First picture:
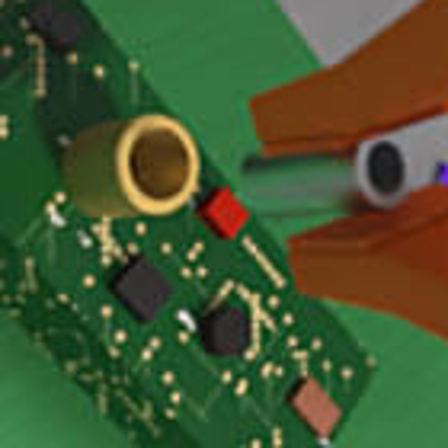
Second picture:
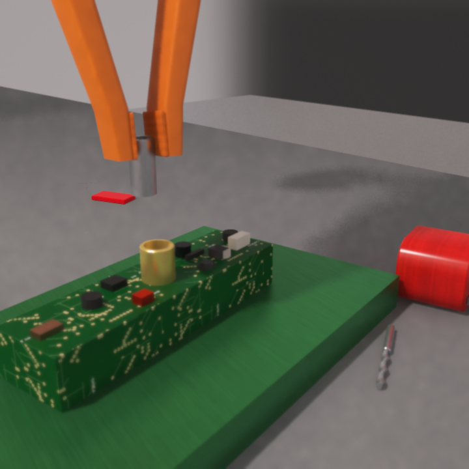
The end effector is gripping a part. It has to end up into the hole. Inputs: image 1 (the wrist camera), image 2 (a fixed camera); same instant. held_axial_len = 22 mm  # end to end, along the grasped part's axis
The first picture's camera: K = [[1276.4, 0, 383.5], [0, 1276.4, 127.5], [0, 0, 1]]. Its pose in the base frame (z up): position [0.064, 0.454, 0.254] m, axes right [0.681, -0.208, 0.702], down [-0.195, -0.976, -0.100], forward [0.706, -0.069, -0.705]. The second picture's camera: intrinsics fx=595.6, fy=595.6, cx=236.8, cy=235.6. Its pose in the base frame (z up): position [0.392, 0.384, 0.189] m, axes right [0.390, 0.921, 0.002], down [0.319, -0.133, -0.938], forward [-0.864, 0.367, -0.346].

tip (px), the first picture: (269, 180)
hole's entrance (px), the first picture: (160, 163)
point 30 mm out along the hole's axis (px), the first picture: (296, 144)
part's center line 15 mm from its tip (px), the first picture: (347, 172)
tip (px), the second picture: (144, 193)
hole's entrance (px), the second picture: (156, 244)
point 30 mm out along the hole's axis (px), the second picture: (153, 173)
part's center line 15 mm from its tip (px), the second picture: (142, 155)
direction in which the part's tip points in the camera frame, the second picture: [0.00, 0.94, 0.35]
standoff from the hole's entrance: 22.4 mm
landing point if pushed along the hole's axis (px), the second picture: (147, 246)
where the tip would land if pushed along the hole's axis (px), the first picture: (170, 191)
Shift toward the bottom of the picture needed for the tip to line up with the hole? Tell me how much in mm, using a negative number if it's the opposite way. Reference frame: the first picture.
-4.2
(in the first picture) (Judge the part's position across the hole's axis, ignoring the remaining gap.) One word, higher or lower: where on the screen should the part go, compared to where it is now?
higher
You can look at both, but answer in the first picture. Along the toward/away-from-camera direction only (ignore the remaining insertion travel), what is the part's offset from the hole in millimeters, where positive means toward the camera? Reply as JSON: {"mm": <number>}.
{"mm": -1.1}
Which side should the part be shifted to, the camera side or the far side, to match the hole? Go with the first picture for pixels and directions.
The camera side, 1.1 mm.
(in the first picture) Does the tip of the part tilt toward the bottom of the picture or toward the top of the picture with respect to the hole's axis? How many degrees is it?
0 degrees
